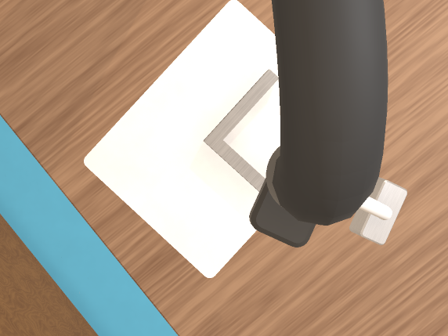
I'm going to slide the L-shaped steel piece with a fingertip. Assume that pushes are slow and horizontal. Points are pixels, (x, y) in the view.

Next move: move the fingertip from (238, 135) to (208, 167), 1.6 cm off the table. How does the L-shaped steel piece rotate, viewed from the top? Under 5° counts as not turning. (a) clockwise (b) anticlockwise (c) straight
c
